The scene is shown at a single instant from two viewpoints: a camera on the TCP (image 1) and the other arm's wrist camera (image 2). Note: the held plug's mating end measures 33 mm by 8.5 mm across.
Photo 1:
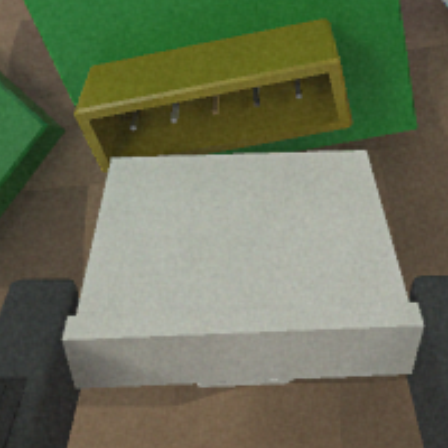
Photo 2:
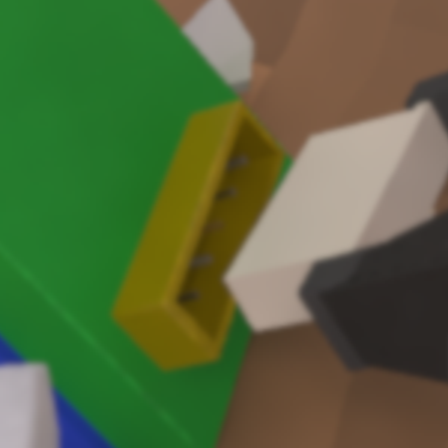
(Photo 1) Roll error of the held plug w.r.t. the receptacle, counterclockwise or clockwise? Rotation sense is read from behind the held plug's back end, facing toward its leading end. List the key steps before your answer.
Across its leading end, its midline runs from (115, 178) to (362, 170)
Matched to the receptacle, that would run from (121, 197) to (362, 150)
So it's rolled about 13° clockwise
Answer: Clockwise

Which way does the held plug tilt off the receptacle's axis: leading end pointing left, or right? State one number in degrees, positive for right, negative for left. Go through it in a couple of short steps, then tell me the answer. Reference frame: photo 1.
Leading end at (239, 174)
20 mm back along its center line: (244, 350)
If it were straight, that would be at (241, 347)
The difference has a component of 3.7 px right
At about 10.03 px/mm, that's 3.7 / 10.03 = 0.4 mm
Its back end leans asin(0.4 / 20) = 1° that way, so its leading end points left
Answer: -1

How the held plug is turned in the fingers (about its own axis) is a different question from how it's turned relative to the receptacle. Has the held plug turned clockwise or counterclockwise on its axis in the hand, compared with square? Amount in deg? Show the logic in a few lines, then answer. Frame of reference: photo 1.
Across its leading end, its midline runs from (115, 178) to (362, 170)
Square in the fingers, that would run from (115, 178) to (362, 170)
So it's rolled about 0°
Answer: 0 degrees

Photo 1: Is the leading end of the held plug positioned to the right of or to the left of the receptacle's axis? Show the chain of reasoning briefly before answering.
Leading end at (239, 174), receptacle at (214, 120)
Gap along the axis ≈ 4.7 mm
Pushed straight in, it lands at (239, 145)
Its miss has a component of 25.5 px right
Scale that way ≈ 7.16 px/mm
Offset = 25.5 / 7.16 = 3.6 mm
Answer: Right

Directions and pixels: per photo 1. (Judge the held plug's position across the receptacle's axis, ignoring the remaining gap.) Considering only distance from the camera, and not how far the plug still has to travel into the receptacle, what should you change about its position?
Move it closer to the camera

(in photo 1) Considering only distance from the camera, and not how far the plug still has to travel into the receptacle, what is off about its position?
It is too far from the camera
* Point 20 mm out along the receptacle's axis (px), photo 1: (207, 268)
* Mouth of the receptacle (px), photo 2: (230, 222)
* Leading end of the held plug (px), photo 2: (282, 228)
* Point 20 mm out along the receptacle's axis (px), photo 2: (346, 192)
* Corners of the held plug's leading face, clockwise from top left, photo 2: (309, 137), (335, 183), (253, 331), (222, 279)
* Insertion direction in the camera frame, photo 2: [-0.77, 0.34, 0.53]
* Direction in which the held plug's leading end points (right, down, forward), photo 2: [-0.80, 0.32, 0.51]
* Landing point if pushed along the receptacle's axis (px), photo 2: (256, 235)
